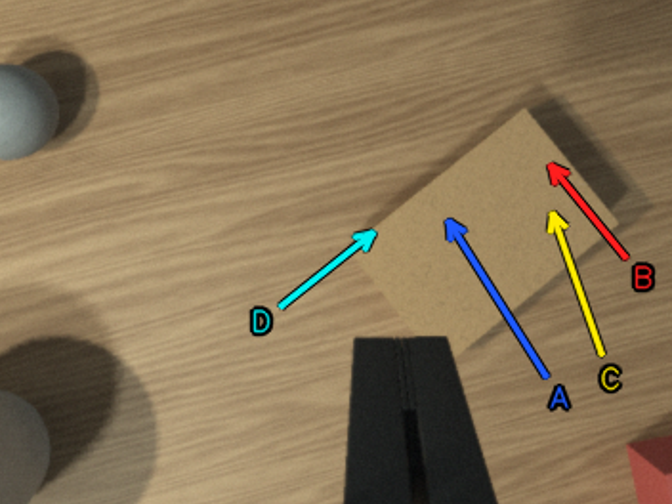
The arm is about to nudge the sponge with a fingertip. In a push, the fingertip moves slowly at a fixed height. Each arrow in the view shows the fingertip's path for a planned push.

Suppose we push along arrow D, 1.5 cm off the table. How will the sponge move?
It slides, and turns clockwise by about 15° (seen from above).
